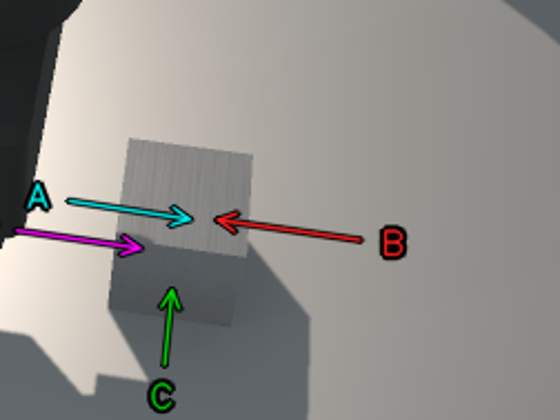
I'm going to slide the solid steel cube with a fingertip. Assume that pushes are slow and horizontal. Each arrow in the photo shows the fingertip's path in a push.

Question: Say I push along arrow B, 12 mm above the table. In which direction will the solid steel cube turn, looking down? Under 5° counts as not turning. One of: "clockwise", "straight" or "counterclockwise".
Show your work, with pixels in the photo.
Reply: The push goes from (360, 240) to (218, 220).
In the photo, it goes mostly left.
The center of mass is at (179, 232). Projected to the push's height, it's at (176, 250).
The push's line passes above the center of mass.
Pushing left, above the center of mass, turns it counterclockwise.
Answer: counterclockwise
